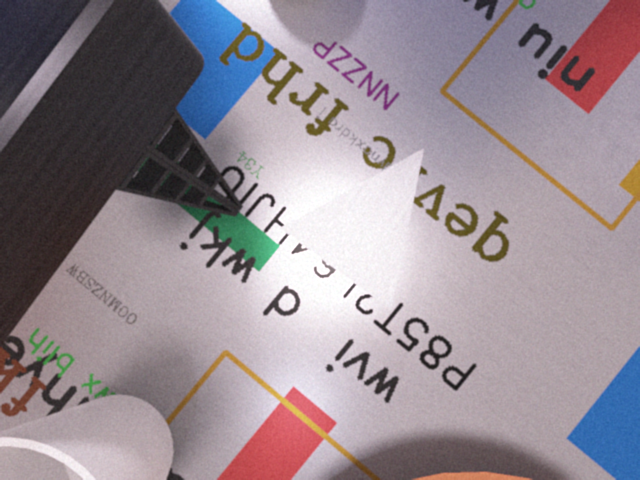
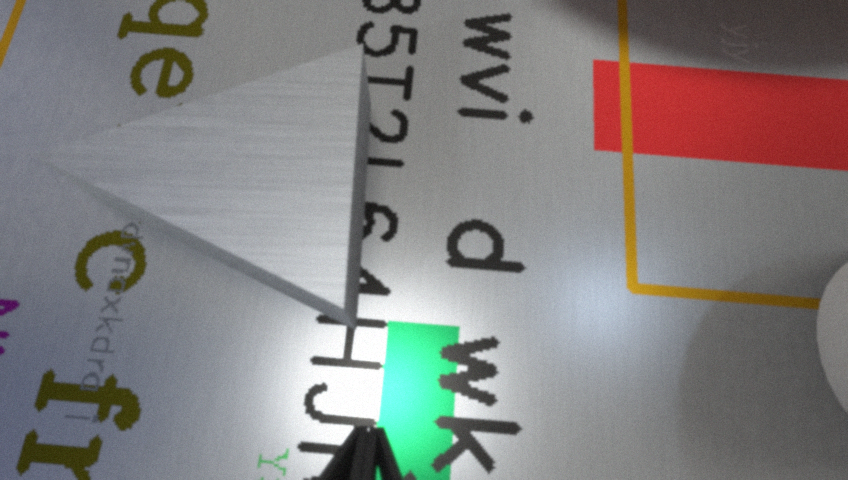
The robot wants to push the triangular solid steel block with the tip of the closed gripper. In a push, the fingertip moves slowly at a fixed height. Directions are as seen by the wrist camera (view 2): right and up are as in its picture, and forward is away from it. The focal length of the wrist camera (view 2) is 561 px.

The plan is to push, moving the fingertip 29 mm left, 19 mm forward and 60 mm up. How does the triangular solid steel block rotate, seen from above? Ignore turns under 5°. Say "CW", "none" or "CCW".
CCW
